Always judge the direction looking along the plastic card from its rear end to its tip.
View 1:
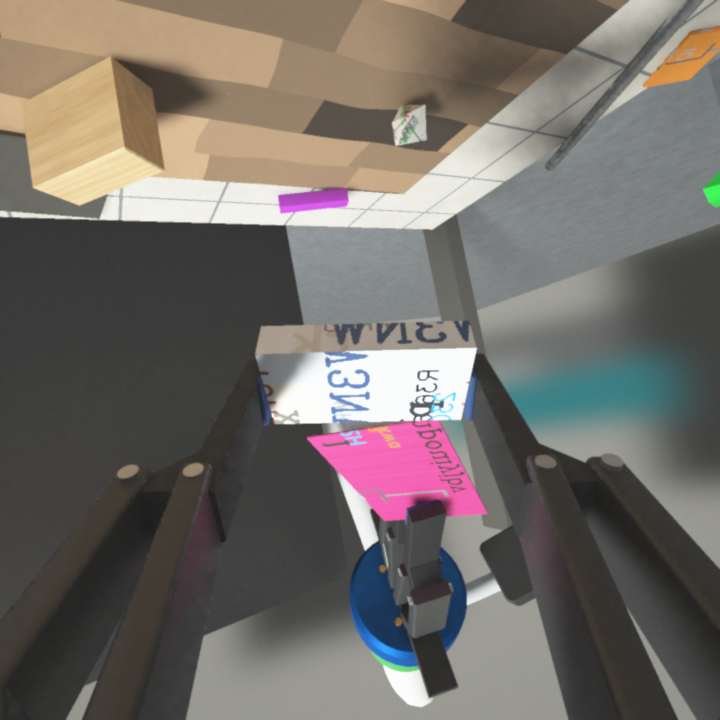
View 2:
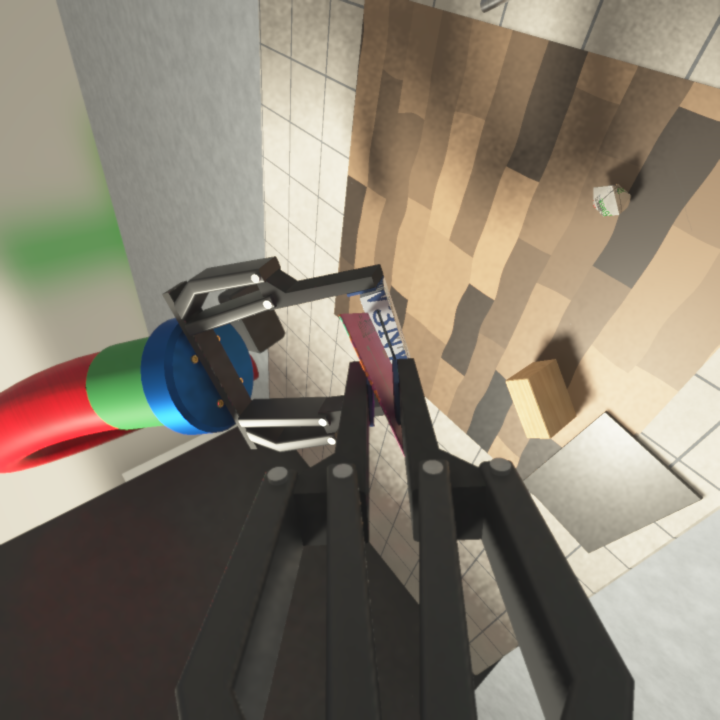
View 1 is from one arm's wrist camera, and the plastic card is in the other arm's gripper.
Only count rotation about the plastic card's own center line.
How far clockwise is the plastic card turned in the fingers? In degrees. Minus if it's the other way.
-21.6

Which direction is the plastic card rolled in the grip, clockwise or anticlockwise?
anticlockwise
